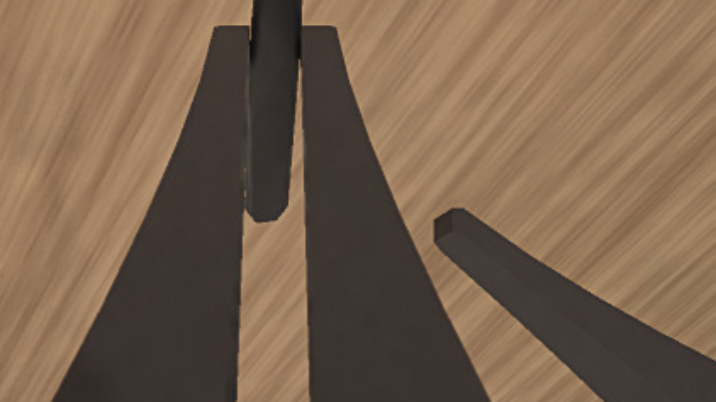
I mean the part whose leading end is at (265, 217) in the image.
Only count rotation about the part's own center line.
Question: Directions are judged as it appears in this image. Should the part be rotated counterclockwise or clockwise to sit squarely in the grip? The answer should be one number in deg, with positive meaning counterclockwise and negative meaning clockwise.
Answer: -9
